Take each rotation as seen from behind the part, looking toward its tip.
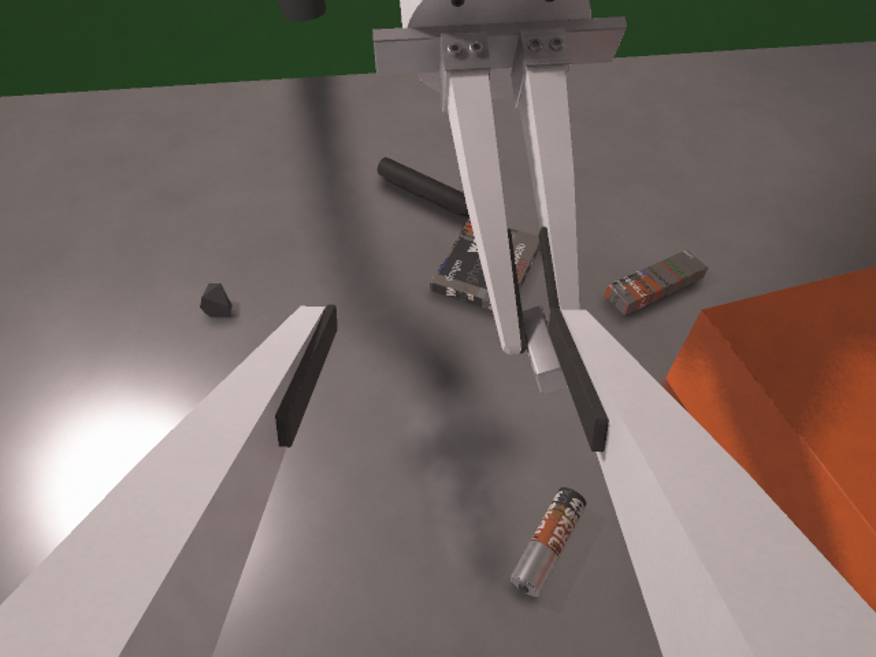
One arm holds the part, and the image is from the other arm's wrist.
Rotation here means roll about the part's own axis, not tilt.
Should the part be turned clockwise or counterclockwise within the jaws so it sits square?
Counterclockwise
